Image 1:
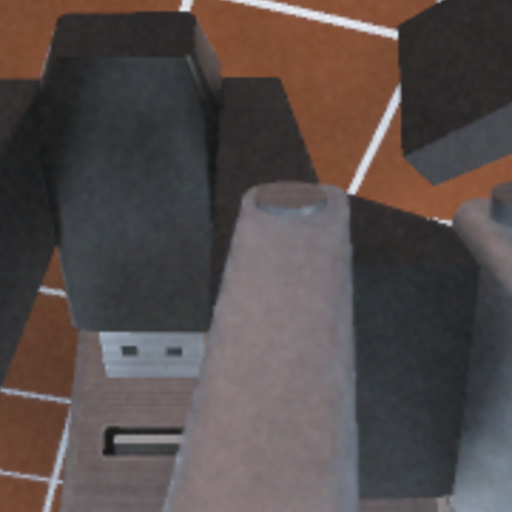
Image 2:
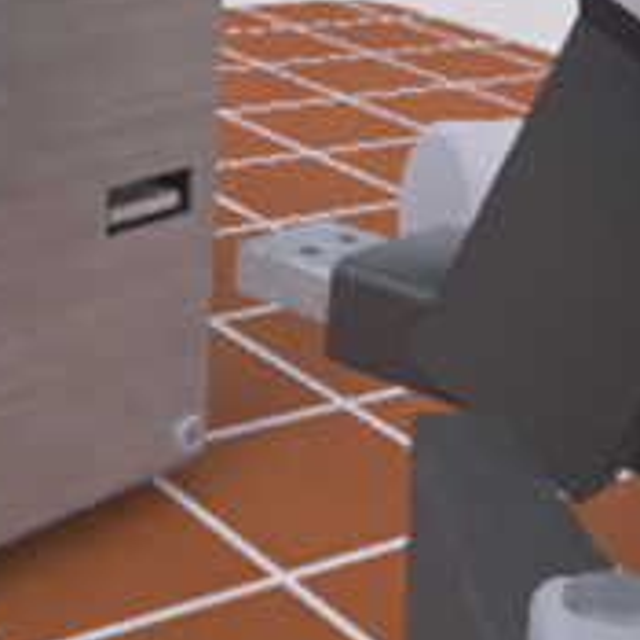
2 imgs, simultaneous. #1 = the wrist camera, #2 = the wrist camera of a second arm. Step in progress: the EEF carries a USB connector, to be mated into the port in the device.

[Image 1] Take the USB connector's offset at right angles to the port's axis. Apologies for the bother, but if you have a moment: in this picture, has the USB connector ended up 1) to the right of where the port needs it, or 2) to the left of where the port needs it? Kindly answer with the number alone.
1
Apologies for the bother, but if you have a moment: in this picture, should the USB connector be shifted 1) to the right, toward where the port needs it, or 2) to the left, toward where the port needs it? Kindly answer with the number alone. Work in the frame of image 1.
2
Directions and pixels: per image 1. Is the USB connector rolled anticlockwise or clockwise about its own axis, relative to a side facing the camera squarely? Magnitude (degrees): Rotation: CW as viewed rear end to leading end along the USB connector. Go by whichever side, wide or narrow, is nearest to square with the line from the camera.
clockwise, 8°
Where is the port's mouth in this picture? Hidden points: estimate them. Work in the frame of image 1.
[147, 441]
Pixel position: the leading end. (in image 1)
[155, 364]
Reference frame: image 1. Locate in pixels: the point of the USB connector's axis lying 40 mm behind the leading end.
[131, 116]
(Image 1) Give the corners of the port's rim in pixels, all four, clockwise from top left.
[104, 426], [192, 427], [192, 456], [102, 456]
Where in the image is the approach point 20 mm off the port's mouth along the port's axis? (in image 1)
[136, 356]
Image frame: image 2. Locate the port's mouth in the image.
[149, 200]
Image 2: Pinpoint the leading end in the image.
[277, 253]
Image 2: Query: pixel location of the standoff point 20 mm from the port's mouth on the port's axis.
[308, 252]
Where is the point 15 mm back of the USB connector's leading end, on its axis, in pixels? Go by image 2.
[411, 297]
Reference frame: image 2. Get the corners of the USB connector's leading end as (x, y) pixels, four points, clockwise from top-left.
[235, 242], [320, 216], [316, 263], [233, 291]
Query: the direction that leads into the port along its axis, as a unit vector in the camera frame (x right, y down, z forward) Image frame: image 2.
[-0.77, -0.36, 0.54]
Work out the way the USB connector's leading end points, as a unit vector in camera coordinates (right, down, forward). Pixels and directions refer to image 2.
[-0.77, -0.36, 0.54]
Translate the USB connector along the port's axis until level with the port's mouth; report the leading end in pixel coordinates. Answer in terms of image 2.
[133, 205]
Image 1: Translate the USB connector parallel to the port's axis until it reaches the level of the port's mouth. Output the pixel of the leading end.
[164, 441]
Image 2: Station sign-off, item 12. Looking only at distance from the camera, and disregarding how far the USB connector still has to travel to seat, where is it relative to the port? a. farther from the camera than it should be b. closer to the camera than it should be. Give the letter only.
b
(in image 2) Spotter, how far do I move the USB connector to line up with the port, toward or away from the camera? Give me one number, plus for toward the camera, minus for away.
-2 mm
